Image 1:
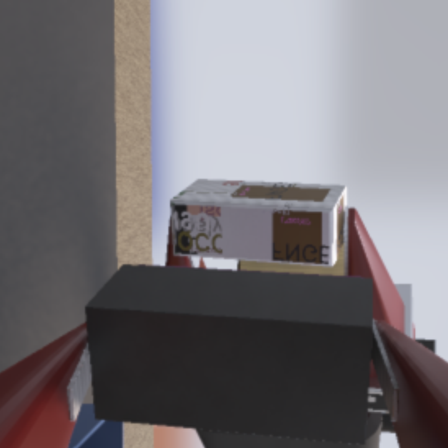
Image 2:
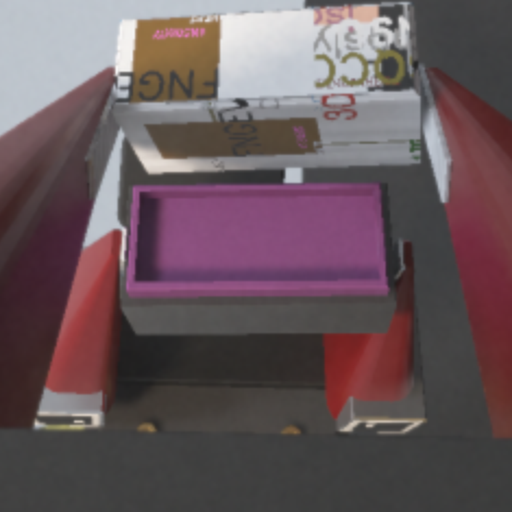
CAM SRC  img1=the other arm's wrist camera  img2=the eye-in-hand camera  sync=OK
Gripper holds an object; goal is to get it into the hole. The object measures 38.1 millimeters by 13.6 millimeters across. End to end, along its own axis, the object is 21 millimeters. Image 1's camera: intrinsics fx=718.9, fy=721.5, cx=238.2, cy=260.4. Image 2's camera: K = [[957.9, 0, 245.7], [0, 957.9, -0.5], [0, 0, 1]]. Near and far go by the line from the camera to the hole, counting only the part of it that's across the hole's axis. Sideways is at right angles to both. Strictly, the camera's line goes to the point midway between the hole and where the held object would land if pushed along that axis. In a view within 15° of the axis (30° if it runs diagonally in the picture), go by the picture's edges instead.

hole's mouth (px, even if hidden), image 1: (248, 313)
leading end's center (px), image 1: (249, 233)
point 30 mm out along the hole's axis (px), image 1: (269, 259)
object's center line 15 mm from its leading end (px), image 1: (265, 214)
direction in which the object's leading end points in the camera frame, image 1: [-0.28, 0.35, -0.90]
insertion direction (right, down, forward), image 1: [-0.17, 0.35, -0.92]
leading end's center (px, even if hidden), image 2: (282, 126)
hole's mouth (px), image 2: (256, 234)
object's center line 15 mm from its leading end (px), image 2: (268, 77)
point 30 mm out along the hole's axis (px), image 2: (250, 164)
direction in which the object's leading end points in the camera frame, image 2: [0.15, 0.53, 0.83]
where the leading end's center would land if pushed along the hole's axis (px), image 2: (284, 199)
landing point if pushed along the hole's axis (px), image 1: (224, 283)
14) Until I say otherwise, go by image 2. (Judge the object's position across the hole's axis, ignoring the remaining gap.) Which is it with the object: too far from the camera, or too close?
Too far from the camera, 5.8 mm.
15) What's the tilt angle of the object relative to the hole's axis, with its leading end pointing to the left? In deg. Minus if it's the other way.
-6
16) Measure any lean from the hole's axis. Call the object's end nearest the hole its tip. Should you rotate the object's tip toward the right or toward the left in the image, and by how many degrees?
Toward the left, 6°
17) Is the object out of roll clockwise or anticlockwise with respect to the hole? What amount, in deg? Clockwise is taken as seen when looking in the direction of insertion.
clockwise, 1 degree
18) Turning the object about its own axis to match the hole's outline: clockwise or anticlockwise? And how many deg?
anticlockwise, 1 degree
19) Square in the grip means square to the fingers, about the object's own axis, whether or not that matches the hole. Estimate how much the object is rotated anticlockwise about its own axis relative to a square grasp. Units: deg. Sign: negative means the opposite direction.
0
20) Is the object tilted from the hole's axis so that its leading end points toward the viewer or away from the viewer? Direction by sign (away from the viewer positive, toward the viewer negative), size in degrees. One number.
-1
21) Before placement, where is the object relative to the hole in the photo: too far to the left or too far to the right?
It's too far to the right.
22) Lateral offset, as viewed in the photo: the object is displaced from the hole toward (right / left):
Right
